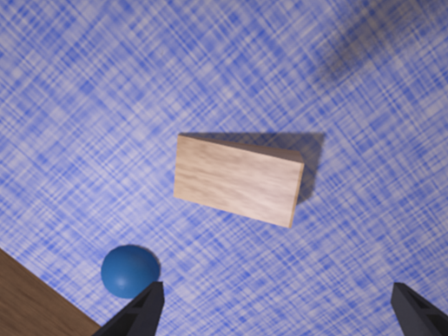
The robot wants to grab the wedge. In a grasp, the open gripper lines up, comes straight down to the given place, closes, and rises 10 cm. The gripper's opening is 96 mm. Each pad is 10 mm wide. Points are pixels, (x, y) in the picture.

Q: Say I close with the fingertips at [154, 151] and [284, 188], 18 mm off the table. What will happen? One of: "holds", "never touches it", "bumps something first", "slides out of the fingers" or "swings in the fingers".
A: bumps something first
